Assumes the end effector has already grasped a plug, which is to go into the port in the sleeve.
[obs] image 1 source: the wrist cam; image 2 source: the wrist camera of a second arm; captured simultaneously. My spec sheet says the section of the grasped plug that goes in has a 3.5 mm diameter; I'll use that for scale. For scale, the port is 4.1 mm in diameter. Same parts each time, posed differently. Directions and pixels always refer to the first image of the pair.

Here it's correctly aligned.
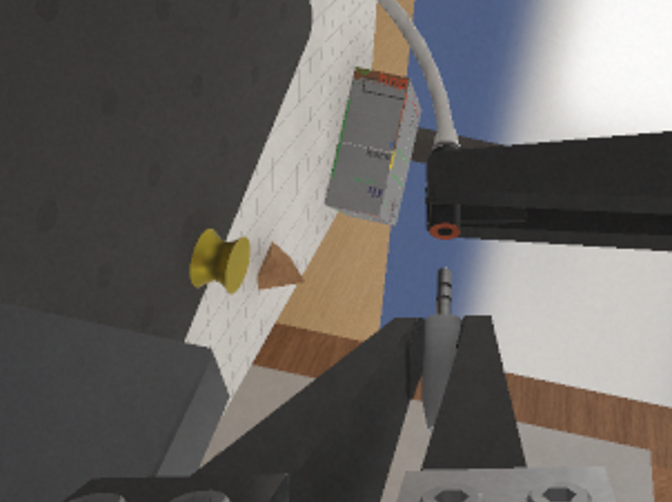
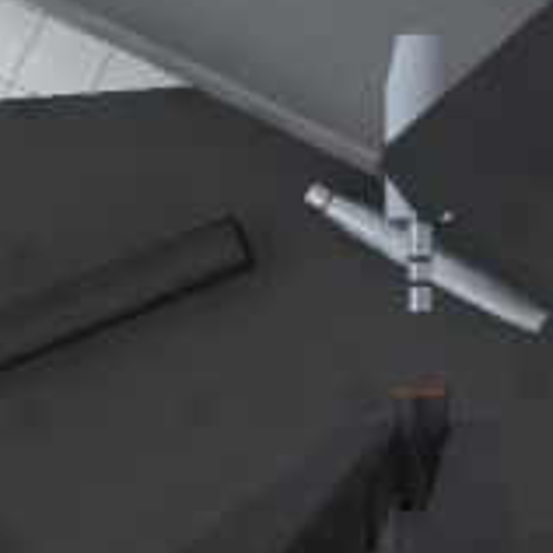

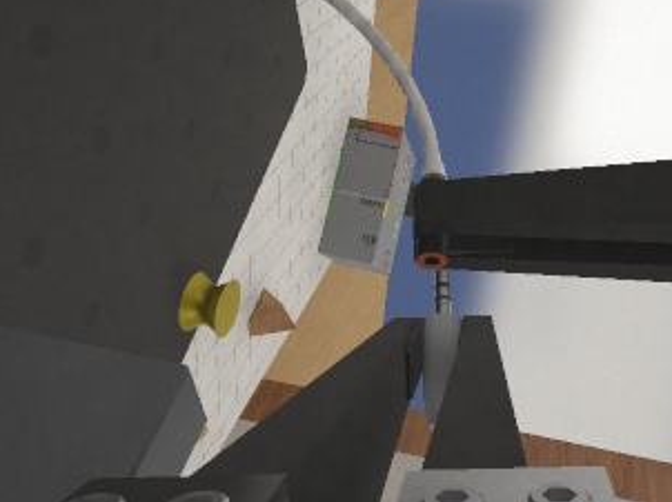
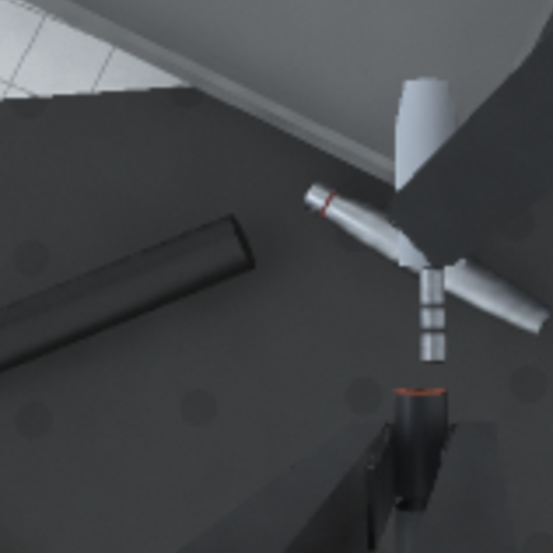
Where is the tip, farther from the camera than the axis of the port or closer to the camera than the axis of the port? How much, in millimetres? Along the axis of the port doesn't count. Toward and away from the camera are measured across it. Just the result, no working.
Closer, 2.1 mm
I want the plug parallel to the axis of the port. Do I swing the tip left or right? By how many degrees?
Right, 1 degree
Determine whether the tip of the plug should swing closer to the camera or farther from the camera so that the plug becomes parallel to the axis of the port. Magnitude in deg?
Farther, 1 degree
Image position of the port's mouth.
(431, 261)
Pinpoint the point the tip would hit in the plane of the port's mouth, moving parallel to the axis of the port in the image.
(442, 256)
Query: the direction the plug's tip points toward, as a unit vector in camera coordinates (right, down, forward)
[-0.04, -0.83, 0.56]

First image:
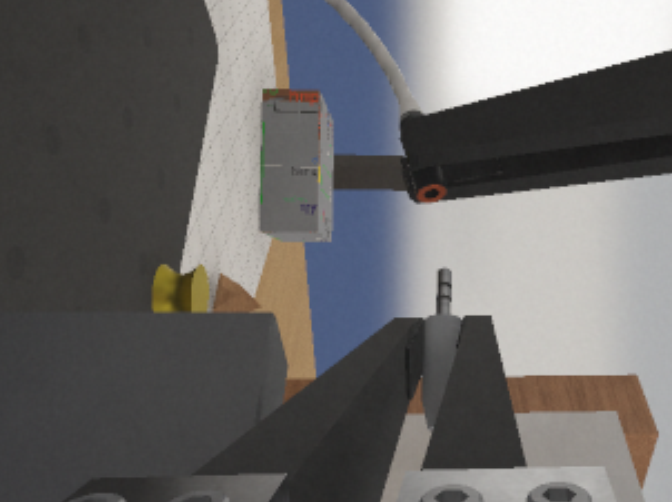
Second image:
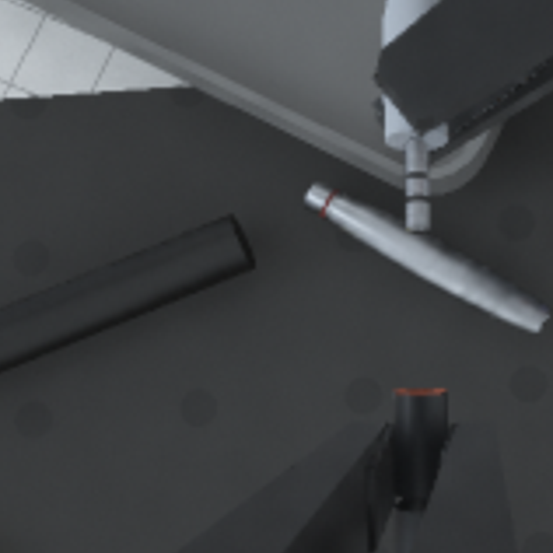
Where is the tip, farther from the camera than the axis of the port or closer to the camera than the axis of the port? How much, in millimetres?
Farther, 0.1 mm
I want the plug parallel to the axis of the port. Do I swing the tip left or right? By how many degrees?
Left, 13 degrees
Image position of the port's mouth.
(431, 193)
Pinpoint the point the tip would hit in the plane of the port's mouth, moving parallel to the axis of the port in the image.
(425, 195)
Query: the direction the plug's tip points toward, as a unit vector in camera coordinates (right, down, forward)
[-0.02, -0.86, 0.51]
